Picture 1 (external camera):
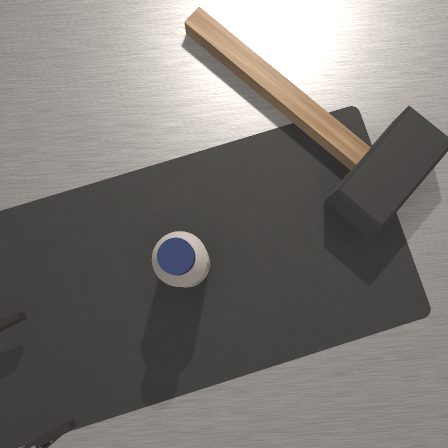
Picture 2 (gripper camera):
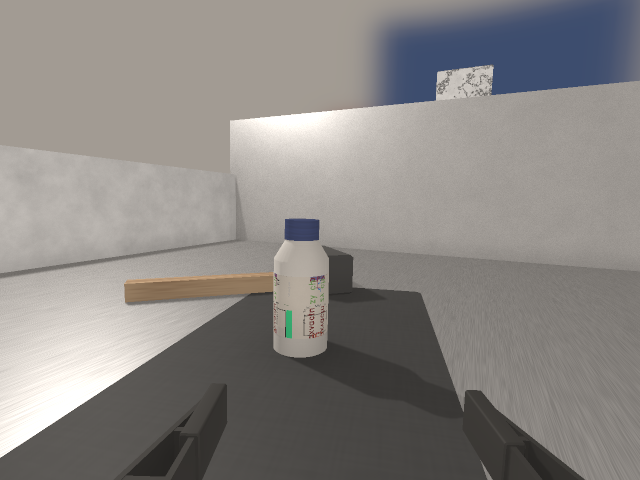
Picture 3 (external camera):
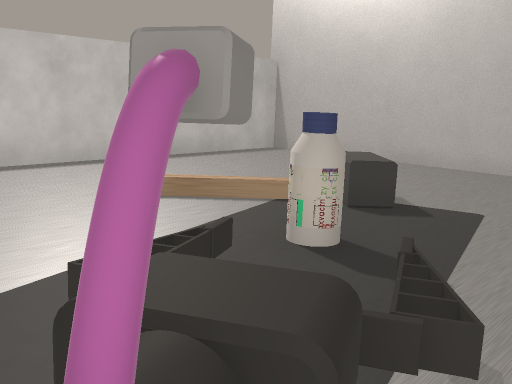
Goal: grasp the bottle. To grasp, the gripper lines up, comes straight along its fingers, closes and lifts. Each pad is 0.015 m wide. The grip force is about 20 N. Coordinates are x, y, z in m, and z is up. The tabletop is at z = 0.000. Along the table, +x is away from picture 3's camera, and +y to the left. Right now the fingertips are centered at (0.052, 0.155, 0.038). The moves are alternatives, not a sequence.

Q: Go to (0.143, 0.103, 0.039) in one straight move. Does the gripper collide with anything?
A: No.

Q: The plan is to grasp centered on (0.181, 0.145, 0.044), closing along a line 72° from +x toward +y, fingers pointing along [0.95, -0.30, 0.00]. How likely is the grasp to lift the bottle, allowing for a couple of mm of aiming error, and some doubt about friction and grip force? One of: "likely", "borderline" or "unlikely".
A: unlikely

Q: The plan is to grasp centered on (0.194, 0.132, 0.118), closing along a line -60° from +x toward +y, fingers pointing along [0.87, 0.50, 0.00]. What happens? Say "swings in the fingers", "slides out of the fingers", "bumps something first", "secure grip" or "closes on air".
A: closes on air

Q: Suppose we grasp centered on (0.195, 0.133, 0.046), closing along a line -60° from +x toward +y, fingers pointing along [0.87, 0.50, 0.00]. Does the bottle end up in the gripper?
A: Yes

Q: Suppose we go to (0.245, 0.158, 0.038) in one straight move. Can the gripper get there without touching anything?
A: No.

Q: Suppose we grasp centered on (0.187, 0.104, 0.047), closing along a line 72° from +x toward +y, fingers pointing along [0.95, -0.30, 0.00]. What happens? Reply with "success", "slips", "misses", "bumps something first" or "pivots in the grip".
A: bumps something first
